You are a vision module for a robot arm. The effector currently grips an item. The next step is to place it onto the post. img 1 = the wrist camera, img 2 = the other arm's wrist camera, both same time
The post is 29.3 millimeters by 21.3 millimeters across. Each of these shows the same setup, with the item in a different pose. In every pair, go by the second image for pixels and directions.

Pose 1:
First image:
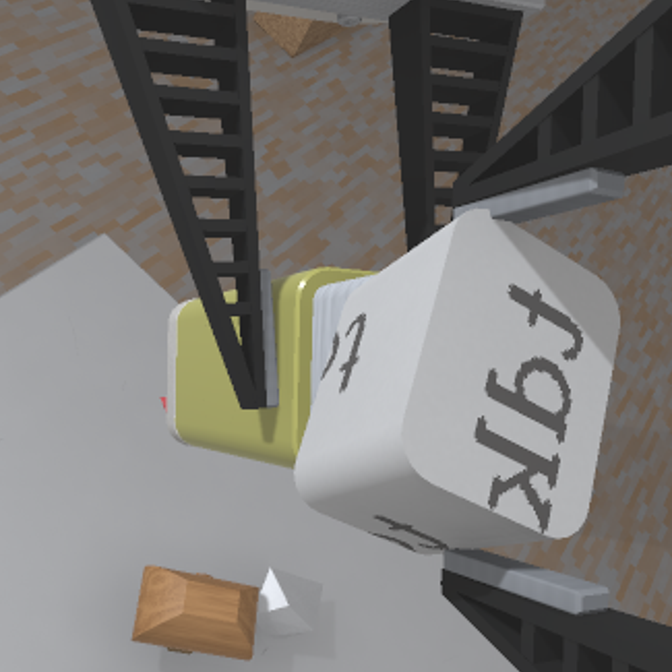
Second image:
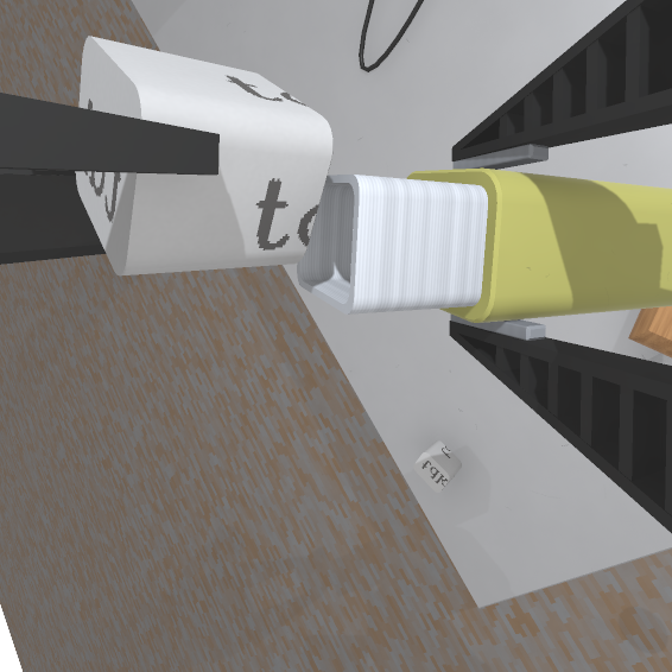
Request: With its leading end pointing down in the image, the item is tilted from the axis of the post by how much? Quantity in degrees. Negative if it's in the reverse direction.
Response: -1.1

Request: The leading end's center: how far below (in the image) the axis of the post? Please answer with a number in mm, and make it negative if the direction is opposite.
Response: -12

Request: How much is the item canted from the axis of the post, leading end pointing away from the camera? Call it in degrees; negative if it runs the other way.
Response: 14.4

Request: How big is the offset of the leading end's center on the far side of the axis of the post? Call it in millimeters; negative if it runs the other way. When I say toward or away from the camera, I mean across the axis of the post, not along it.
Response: 6

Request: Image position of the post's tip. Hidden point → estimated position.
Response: (323, 237)

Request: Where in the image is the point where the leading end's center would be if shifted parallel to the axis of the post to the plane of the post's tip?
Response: (314, 167)

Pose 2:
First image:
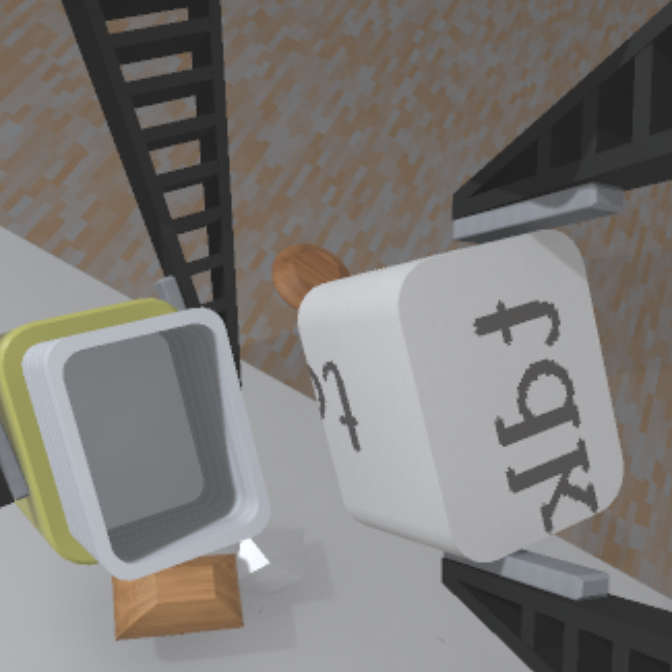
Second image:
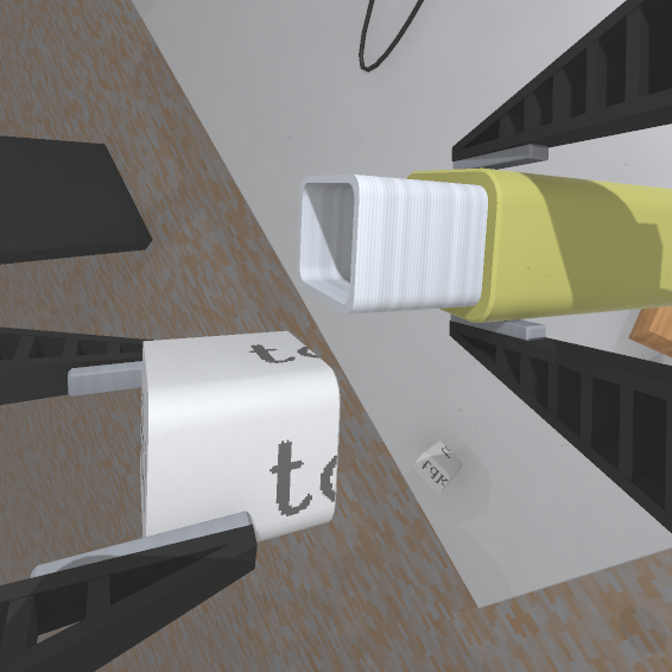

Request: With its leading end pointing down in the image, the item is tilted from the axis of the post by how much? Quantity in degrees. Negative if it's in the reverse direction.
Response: 0.4

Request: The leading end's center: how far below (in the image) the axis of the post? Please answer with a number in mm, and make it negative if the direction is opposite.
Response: 30

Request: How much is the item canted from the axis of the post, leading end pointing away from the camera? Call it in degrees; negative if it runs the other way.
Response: 0.5

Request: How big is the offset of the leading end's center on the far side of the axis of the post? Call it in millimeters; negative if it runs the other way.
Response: 11

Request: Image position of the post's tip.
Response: (323, 237)

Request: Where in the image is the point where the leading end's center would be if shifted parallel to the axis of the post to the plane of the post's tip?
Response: (311, 413)

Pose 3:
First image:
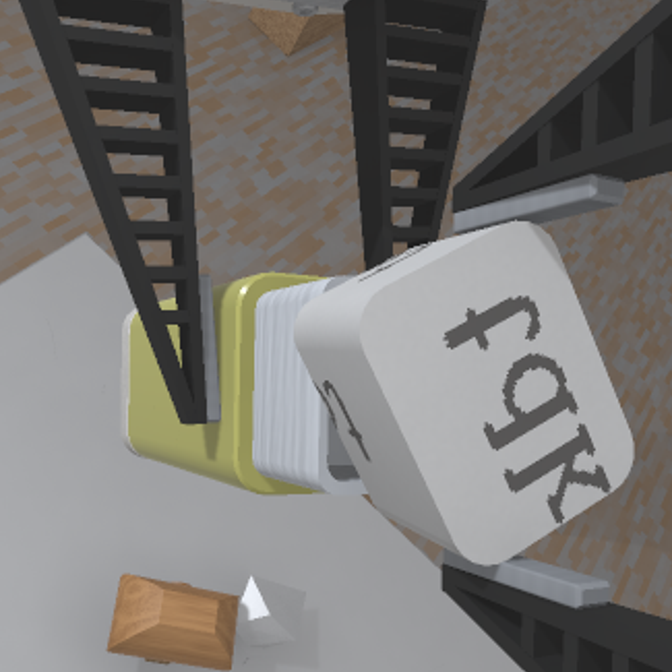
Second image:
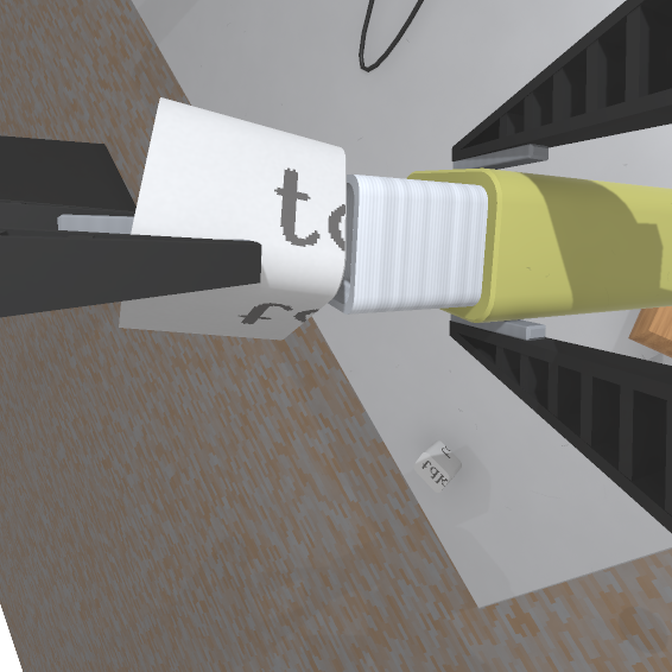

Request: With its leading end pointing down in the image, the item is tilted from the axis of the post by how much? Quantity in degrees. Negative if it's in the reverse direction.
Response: 9.1

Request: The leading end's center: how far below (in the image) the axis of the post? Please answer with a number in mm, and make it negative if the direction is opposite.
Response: 2

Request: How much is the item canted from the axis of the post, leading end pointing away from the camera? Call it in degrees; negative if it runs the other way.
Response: -1.5

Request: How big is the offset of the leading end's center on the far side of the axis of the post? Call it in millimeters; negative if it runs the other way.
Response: 0

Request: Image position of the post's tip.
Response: (323, 237)

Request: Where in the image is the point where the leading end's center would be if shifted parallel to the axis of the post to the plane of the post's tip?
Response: (323, 250)

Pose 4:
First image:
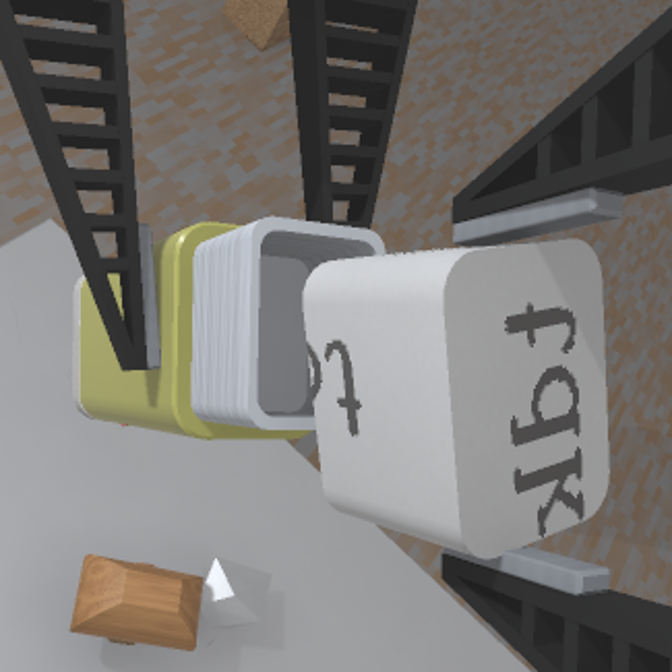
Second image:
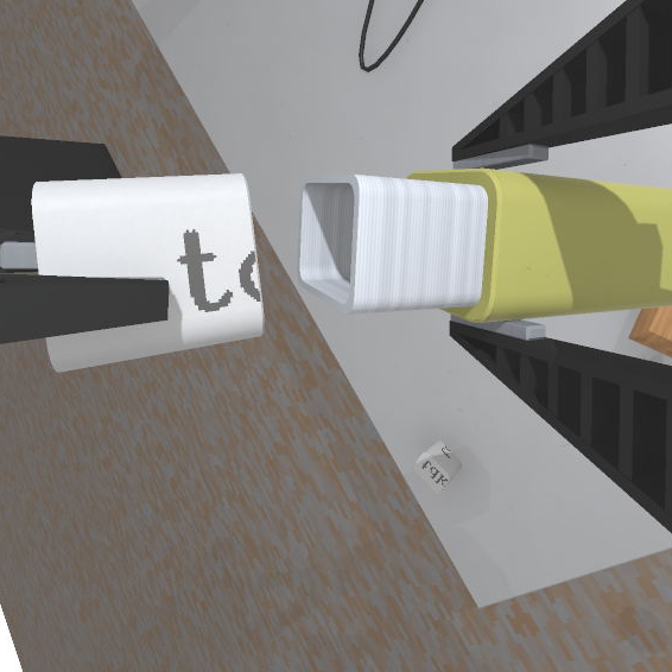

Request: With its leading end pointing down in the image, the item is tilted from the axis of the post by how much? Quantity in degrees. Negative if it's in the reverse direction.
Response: -6.6

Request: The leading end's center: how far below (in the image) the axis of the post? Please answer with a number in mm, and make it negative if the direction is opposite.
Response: 4

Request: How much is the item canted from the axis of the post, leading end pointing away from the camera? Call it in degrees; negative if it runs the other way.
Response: -4.3

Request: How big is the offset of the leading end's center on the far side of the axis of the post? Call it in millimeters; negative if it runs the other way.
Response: 8

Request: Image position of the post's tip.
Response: (323, 237)

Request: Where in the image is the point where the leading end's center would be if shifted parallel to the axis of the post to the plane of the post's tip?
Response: (308, 258)
